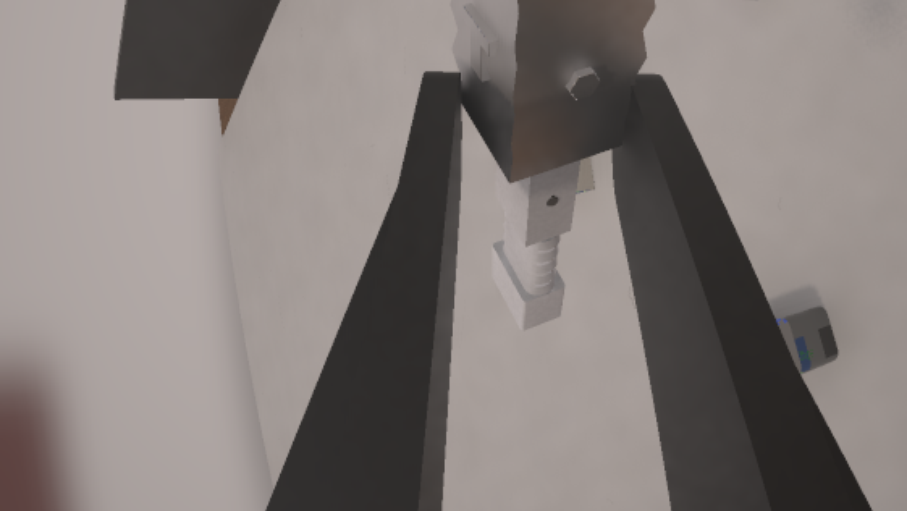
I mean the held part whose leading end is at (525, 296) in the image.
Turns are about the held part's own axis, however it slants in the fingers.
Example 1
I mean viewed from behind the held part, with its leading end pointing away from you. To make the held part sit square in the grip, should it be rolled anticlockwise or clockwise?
clockwise
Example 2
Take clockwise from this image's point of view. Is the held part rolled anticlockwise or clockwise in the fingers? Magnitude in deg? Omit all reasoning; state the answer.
anticlockwise, 24.2 degrees
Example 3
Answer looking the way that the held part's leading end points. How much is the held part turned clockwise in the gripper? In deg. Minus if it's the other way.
-24.2
